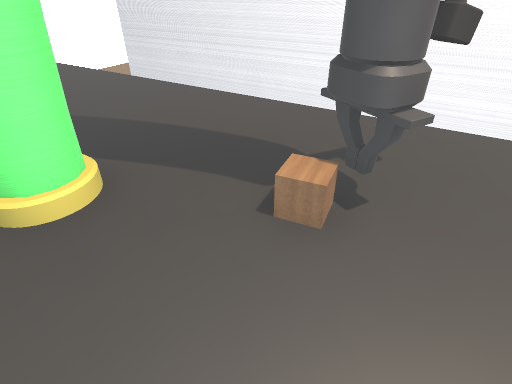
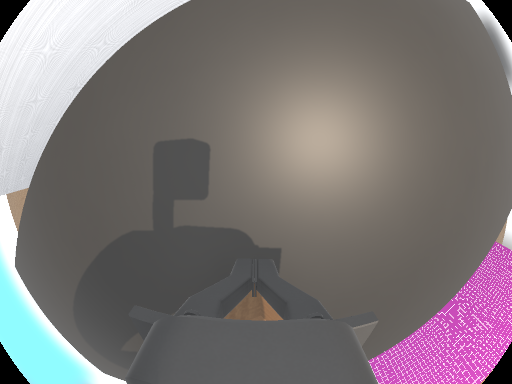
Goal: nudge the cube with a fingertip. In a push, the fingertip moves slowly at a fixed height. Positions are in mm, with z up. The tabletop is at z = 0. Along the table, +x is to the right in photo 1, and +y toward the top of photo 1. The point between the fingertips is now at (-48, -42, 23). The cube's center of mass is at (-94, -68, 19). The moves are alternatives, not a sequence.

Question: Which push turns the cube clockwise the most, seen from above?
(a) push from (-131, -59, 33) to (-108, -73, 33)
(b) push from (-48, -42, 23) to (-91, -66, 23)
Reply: (b)

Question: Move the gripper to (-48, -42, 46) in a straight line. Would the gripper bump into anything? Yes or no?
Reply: No

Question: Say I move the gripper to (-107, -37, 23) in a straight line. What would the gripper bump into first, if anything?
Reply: The cube
